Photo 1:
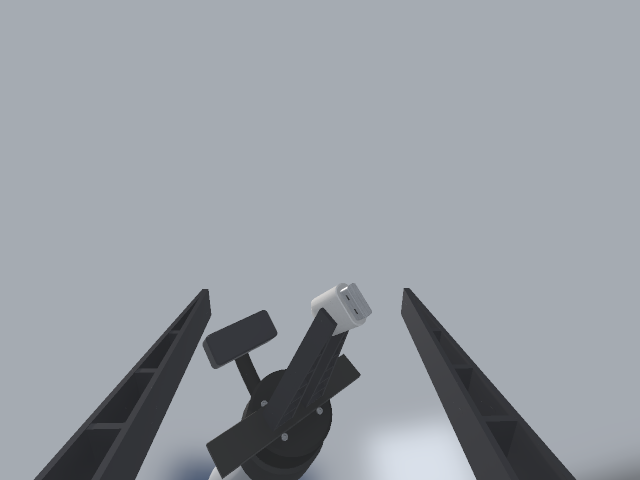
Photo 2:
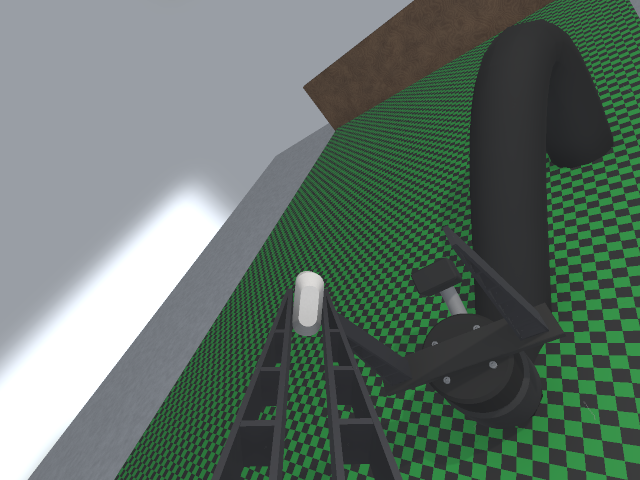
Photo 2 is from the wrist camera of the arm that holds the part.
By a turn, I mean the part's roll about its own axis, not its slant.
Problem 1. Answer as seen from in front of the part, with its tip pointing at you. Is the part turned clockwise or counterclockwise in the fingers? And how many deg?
Counterclockwise, 5°
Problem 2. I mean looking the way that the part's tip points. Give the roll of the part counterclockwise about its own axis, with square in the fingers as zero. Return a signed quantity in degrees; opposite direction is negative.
-5
